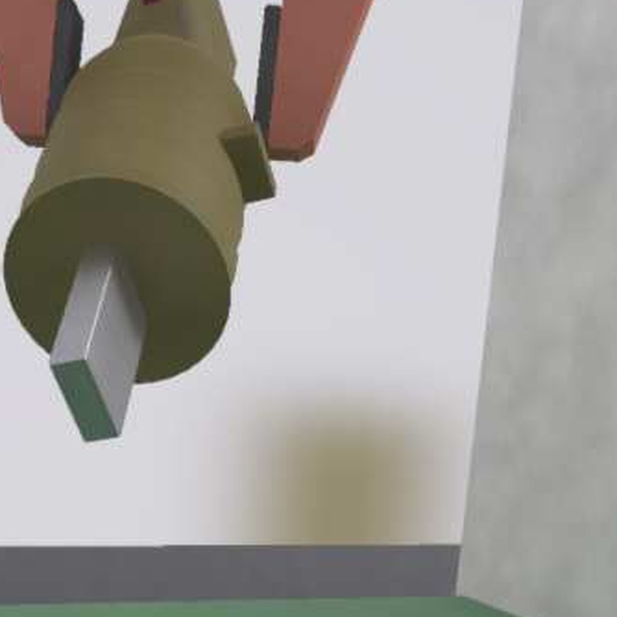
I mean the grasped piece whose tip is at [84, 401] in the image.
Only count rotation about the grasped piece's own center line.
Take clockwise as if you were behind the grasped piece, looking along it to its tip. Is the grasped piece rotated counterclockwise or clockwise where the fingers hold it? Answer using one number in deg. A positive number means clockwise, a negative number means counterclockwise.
18
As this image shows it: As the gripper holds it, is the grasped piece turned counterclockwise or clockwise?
Counterclockwise
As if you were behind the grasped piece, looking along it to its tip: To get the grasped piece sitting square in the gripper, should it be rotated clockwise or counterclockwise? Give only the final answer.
Counterclockwise
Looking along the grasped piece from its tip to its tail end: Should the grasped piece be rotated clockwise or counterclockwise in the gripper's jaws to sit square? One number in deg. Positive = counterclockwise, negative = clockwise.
-18
